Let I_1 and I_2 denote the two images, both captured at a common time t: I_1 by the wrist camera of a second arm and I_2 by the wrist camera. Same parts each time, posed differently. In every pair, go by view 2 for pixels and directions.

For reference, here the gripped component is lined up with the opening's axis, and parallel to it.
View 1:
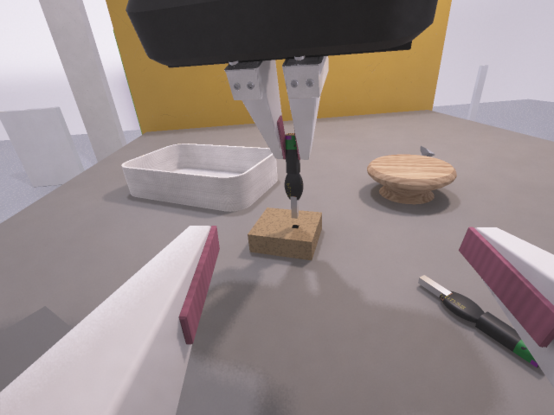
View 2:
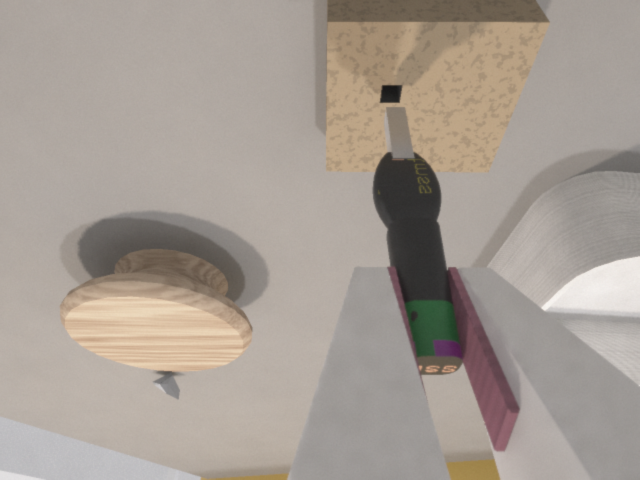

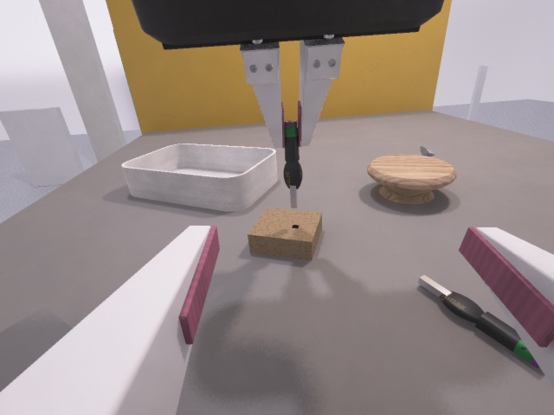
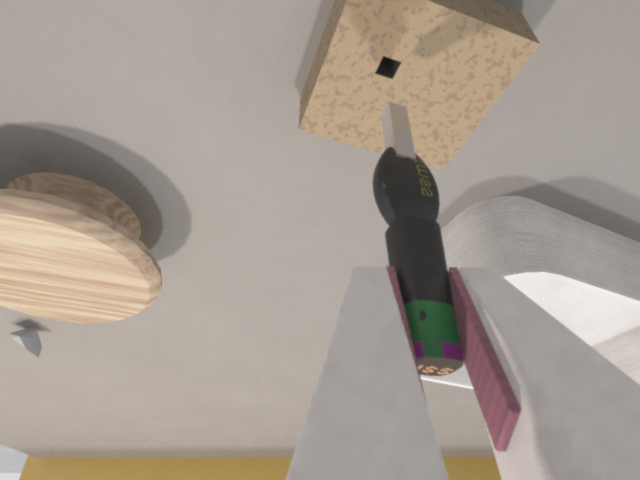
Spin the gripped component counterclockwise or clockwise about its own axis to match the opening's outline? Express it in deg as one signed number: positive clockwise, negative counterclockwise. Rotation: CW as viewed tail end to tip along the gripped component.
2

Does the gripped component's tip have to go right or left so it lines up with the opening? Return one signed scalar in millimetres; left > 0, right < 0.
-0.4

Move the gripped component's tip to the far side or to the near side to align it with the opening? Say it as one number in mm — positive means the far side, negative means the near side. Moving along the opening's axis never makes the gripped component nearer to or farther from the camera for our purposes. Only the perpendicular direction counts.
-1.6

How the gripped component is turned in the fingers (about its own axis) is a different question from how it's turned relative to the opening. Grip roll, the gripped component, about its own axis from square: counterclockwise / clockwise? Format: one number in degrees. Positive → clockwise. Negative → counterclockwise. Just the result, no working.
17
